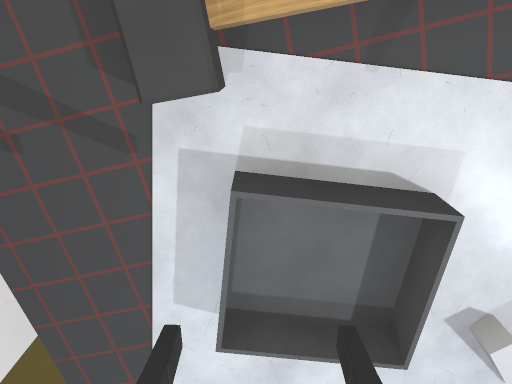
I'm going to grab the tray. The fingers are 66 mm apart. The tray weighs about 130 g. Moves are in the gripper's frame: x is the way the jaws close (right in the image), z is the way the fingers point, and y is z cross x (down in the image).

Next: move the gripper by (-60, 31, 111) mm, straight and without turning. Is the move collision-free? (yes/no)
no

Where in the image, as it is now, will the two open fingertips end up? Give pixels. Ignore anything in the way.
(136, 256) and (223, 256)

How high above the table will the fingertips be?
13 mm

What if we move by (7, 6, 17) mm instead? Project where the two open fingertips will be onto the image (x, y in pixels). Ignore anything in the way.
(205, 318) and (343, 318)

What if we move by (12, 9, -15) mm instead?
(206, 380) and (374, 381)

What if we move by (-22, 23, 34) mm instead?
(157, 320) and (278, 320)

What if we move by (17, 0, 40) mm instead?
(228, 279) and (352, 279)

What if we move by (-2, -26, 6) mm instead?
(175, 275) and (335, 276)

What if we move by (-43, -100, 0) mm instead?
(21, 91) and (227, 90)

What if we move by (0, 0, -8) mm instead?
(177, 351) and (341, 351)
